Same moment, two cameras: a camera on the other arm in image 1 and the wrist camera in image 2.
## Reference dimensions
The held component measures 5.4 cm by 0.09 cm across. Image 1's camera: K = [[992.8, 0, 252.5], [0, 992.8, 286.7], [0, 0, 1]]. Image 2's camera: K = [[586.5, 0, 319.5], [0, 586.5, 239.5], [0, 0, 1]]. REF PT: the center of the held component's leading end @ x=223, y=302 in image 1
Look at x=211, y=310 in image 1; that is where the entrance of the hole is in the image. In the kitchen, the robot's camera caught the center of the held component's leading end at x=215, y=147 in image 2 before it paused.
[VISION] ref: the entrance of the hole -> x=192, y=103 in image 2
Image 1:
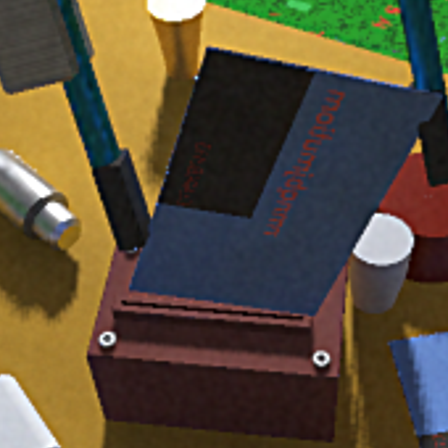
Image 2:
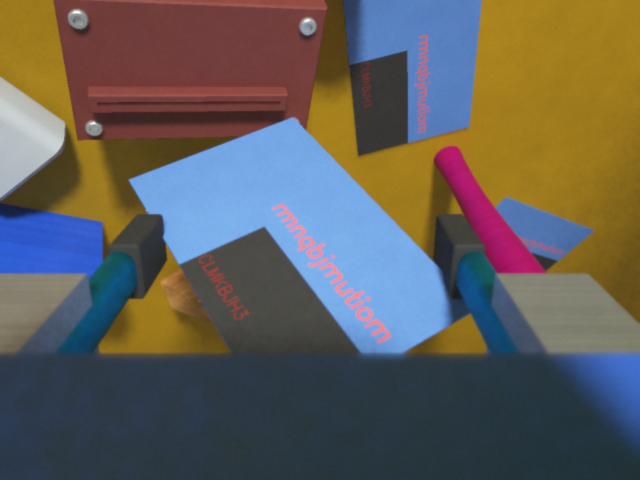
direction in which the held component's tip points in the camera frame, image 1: [-0.28, 0.59, 0.75]
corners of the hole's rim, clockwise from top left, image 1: x=124, y=300, x=301, y=316, x=300, y=320, x=123, y=305
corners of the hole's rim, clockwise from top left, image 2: x=100, y=102, x=278, y=101, x=277, y=105, x=100, y=106

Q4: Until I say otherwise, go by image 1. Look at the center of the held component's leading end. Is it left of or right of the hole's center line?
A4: right

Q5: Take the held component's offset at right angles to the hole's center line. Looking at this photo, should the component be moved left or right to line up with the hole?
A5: It should be moved left.
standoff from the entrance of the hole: 13.4 mm
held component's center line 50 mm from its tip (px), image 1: x=277, y=183
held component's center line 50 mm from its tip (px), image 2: x=299, y=256

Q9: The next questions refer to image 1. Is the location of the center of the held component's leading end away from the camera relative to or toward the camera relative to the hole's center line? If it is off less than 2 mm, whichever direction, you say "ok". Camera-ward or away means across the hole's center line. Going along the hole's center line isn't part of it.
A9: toward
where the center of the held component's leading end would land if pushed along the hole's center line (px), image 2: x=209, y=120
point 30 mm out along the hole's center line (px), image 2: x=204, y=168
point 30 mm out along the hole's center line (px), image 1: x=204, y=246

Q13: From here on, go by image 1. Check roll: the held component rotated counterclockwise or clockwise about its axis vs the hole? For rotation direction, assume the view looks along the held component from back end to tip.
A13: counterclockwise

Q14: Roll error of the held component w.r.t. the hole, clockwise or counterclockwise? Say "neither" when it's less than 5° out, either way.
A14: counterclockwise
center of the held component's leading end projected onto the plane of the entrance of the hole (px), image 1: x=226, y=329

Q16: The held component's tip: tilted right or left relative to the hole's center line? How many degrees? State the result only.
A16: left, 18°

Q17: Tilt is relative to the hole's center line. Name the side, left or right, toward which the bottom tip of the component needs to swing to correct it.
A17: right

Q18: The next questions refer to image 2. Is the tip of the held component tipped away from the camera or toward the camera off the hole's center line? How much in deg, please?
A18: away, 1°

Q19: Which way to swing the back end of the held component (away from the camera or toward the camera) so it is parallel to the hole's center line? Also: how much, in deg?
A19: away, 1°
